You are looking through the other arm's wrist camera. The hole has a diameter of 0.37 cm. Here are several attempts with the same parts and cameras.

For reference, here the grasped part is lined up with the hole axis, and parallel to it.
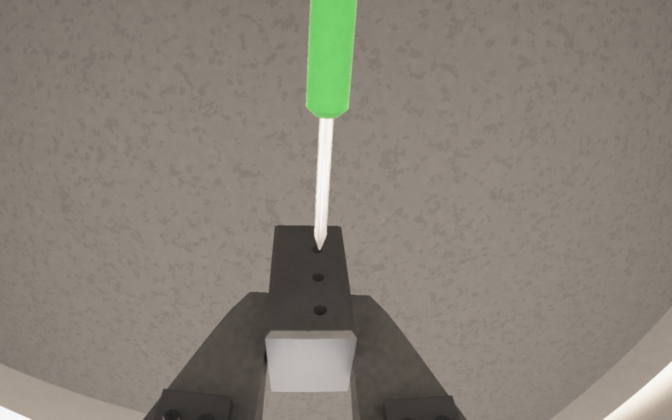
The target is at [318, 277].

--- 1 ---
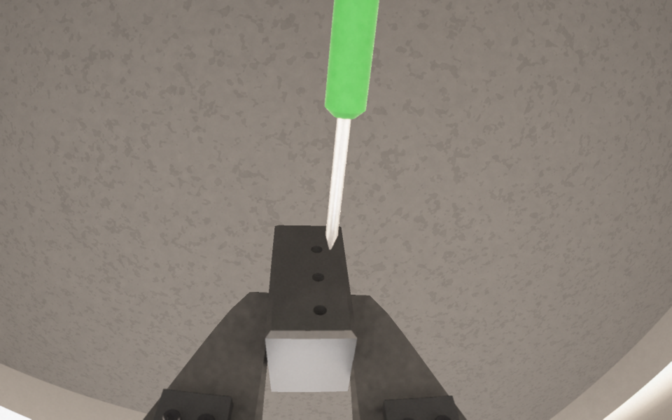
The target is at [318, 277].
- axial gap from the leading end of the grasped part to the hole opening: 10 mm

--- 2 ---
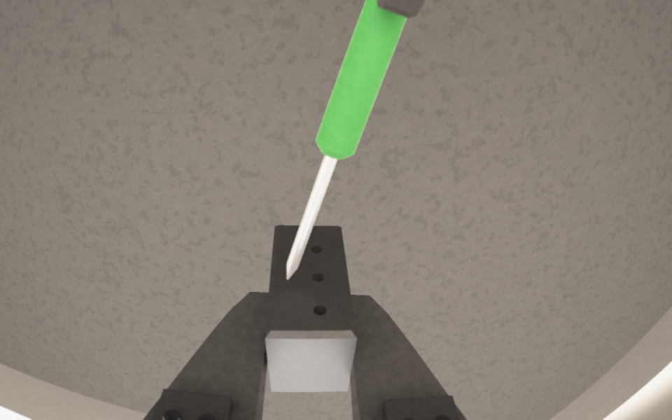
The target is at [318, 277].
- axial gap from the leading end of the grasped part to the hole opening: 3 mm

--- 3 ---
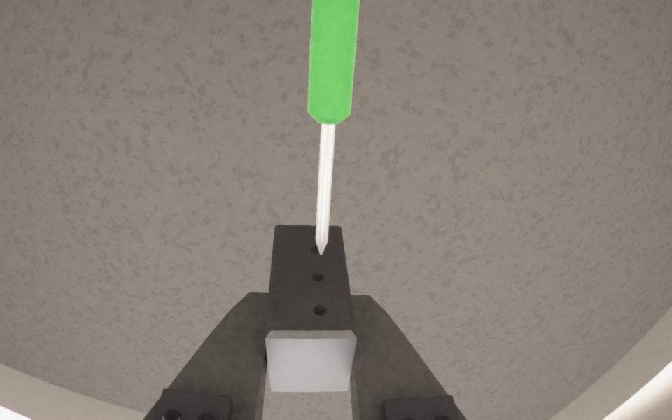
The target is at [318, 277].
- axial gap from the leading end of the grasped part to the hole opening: 9 mm

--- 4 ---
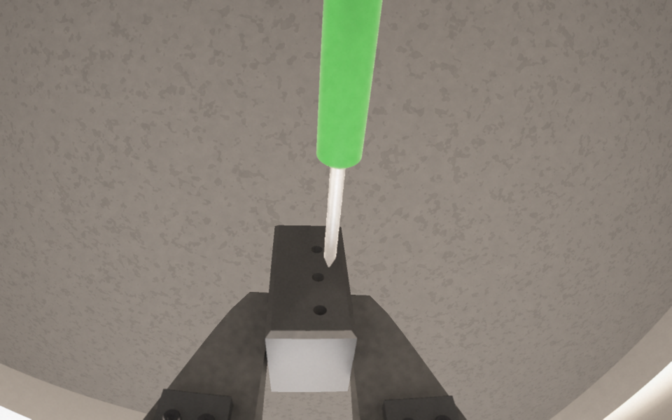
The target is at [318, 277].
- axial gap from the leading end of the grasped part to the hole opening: 4 mm
